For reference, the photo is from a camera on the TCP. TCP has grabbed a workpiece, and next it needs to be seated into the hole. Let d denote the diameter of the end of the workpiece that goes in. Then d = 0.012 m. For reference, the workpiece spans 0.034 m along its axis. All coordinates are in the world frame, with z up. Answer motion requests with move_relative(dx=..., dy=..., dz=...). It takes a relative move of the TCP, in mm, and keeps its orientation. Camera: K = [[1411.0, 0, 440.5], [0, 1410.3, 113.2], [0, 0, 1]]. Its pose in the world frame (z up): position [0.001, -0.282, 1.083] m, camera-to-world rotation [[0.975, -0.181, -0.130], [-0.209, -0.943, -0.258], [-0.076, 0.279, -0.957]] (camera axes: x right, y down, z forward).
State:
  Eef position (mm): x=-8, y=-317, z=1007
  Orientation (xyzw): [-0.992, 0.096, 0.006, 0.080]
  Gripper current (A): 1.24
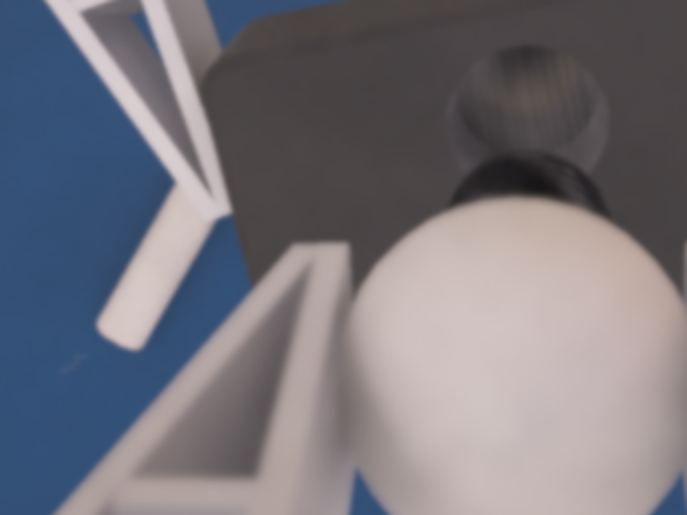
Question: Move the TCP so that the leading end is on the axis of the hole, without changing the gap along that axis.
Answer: move_relative(dx=1, dy=3, dz=0)

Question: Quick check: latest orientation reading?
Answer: [-0.992, 0.096, 0.006, 0.080]

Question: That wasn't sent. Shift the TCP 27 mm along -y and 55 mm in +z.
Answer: move_relative(dx=0, dy=-27, dz=55)
